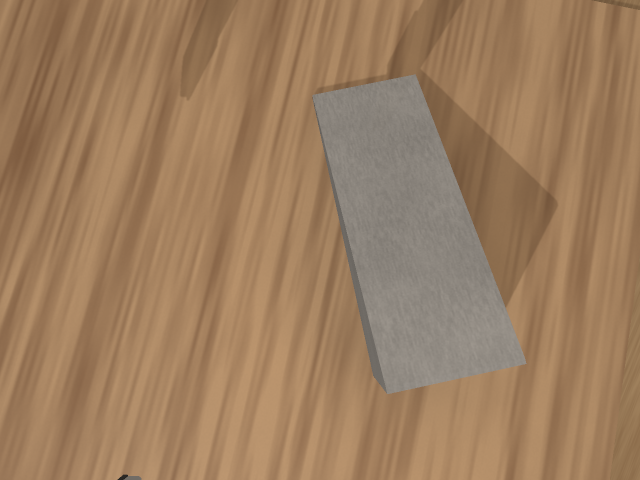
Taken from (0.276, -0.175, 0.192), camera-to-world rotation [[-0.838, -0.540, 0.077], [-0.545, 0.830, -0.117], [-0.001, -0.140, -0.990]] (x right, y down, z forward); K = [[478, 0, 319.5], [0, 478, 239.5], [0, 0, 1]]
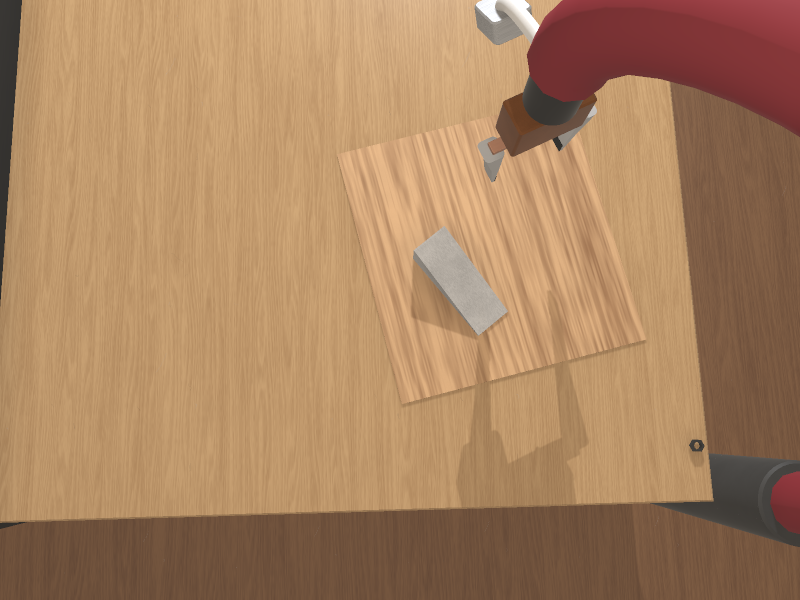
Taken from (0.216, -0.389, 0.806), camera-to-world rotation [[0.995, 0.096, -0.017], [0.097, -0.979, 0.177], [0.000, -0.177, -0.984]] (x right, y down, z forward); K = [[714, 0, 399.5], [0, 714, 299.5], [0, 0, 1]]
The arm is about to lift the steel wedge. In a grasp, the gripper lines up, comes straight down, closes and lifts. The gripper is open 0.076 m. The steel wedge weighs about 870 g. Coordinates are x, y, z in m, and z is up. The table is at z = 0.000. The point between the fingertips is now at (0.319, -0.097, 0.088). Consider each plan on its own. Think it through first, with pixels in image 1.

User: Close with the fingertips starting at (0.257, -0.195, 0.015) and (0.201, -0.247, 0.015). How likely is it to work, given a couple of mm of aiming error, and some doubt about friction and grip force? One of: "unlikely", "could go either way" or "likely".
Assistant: Open fingertips: (393, 287) and (594, 254)
Their height above the table: 0.015 m
Way in: a finger hits the steel wedge at (405, 310).
Answer: unlikely

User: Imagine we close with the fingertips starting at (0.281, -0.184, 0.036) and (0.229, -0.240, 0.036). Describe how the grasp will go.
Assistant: Open fingertips: (323, 274) and (545, 218)
Their height above the table: 0.036 m
Way in: clear.
Between the pads: nothing. They close 0.006 m short of it.
Answer: The fingers miss it, and close on air.

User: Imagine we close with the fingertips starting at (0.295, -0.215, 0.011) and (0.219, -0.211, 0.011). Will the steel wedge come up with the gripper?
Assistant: Open fingertips: (334, 192) and (499, 308)
Their height above the table: 0.011 m
Way in: a finger hits the steel wedge at (335, 185).
Answer: No
